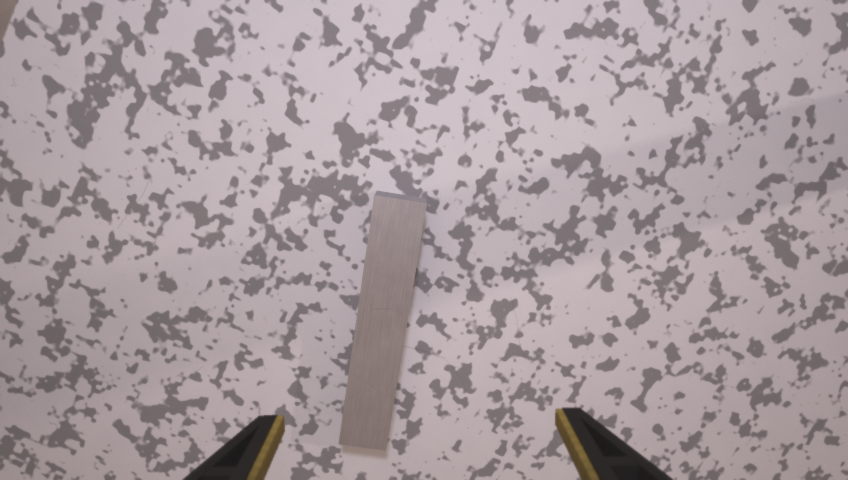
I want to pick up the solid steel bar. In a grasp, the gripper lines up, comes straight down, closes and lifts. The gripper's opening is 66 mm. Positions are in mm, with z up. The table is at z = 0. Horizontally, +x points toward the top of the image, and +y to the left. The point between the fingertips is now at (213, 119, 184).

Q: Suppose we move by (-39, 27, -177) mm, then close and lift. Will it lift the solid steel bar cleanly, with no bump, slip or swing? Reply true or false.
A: true

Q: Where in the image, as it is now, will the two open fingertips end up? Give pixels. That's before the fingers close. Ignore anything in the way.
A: (315, 317) and (426, 315)
